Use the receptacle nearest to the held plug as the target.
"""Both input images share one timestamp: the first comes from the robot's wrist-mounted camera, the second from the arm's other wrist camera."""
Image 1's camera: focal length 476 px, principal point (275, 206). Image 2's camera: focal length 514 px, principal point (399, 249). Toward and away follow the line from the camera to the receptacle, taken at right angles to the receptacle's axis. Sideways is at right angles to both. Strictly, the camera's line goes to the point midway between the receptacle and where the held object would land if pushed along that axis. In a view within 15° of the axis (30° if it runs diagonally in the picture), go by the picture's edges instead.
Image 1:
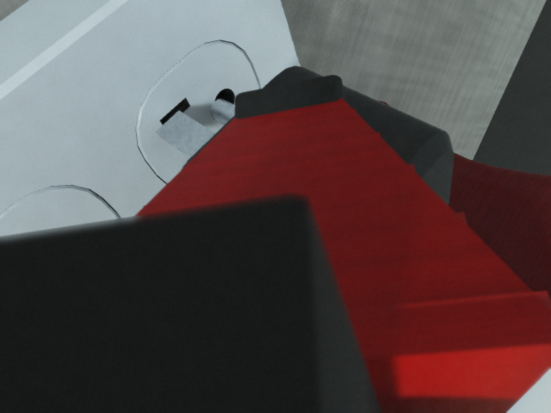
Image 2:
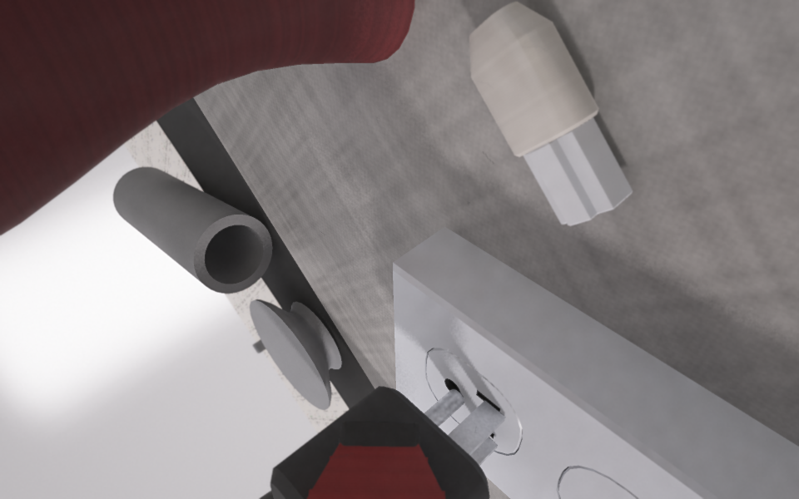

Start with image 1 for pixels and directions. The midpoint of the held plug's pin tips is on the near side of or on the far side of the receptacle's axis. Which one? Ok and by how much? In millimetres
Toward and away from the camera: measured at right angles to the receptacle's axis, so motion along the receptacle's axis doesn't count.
1 mm to the near side
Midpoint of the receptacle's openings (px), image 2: (469, 401)
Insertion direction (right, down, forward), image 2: [0.72, -0.48, 0.50]
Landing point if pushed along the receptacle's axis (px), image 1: (196, 125)
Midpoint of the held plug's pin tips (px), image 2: (476, 410)
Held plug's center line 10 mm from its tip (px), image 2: (449, 435)
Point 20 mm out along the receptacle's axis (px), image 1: (269, 155)
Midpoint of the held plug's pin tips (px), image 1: (198, 126)
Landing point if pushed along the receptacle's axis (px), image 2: (477, 409)
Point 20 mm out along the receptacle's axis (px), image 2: (415, 455)
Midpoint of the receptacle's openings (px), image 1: (205, 118)

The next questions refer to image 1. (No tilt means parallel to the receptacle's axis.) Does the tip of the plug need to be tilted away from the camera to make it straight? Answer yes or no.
yes

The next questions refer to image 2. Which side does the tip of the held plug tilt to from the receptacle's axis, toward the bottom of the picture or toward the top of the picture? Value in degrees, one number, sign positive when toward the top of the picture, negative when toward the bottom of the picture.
-2

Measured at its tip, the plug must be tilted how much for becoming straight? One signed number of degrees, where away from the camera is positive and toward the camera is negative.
-3°

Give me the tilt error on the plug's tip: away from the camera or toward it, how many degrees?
Away from the camera, 3°
